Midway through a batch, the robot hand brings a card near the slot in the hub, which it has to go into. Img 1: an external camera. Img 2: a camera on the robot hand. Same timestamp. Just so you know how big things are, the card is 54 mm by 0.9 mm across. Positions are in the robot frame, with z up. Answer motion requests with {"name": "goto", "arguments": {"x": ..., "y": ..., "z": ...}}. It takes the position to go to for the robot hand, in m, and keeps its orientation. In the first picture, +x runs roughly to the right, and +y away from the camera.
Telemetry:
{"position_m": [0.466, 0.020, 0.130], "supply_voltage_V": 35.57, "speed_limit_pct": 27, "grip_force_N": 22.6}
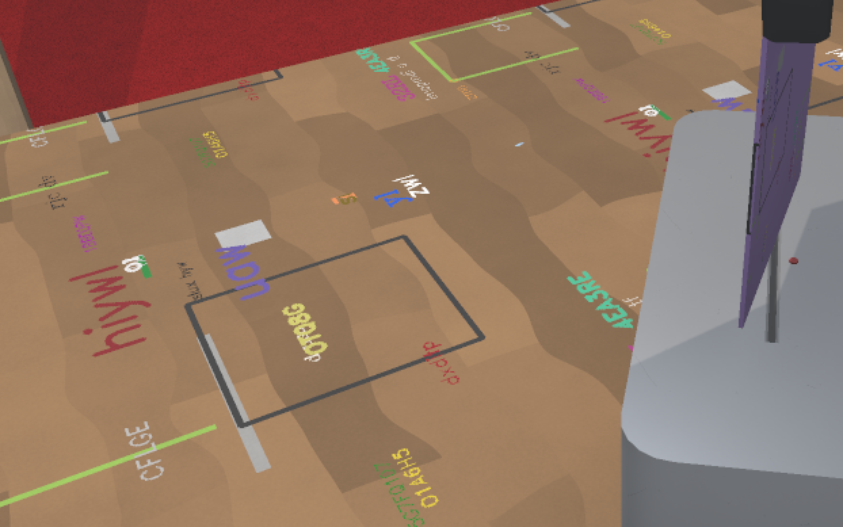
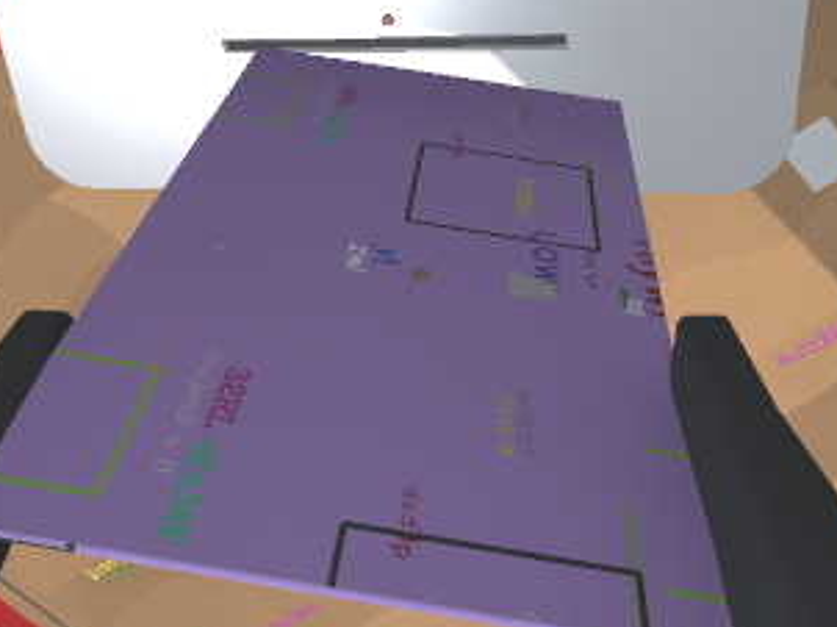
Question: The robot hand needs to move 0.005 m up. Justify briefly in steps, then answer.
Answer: Now at [0.466, 0.020, 0.130]
Move by [0.000, 0.000, 0.005]
x: 0.466 + 0.000 = 0.466
y: 0.020 + 0.000 = 0.020
z: 0.130 + 0.005 = 0.135
Answer: {"name": "goto", "arguments": {"x": 0.466, "y": 0.020, "z": 0.135}}
